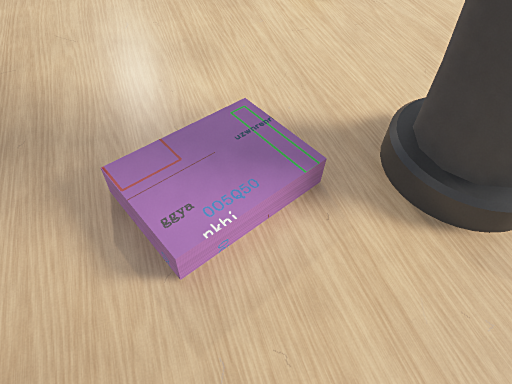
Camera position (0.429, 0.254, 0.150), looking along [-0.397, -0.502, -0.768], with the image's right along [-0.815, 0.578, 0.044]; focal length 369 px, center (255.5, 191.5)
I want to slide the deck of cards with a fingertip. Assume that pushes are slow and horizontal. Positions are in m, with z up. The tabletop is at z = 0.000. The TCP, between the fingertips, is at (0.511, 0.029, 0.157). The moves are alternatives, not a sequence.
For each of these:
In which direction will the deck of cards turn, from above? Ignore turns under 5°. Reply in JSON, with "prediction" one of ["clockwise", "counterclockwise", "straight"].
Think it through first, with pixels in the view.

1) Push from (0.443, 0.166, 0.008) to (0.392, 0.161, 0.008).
Center of mass: (217, 175)
Path: (84, 292) to (191, 225)
Looking along the push, its line passes 0.017 m right of the center of mass.
Pushing on the right turns it counterclockwise.
Answer: {"prediction": "counterclockwise"}

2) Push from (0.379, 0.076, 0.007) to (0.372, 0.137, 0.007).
Center of mass: (217, 175)
Path: (142, 118) to (203, 178)
Looking along the push, its line passes 0.006 m right of the center of mass.
Pushing on the right turns it counterclockwise.
Answer: {"prediction": "counterclockwise"}

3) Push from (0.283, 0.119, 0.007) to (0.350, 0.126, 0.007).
Center of mass: (217, 175)
Path: (311, 102) to (229, 148)
Looking along the push, its line passes 0.014 m right of the center of mass.
Pushing on the right turns it counterclockwise.
Answer: {"prediction": "counterclockwise"}

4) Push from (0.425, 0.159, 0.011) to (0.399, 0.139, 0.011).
Center of mass: (217, 175)
Path: (119, 254) to (156, 195)
Looking along the push, its line passes 0.022 m left of the center of mass.
Pushing on the left turns it clockwise.
Answer: {"prediction": "clockwise"}

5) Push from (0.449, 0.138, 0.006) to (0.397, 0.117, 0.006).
Center of mass: (217, 175)
Path: (50, 251) to (141, 173)
Looking along the push, its line passes 0.035 m left of the center of mass.
Pushing on the left turns it clockwise.
Answer: {"prediction": "clockwise"}

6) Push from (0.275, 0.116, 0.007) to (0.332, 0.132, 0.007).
Center of mass: (217, 175)
Path: (317, 97) to (260, 143)
The line of the push goes through the center of mass.
That leaves almost no lever to turn it.
Answer: {"prediction": "straight"}
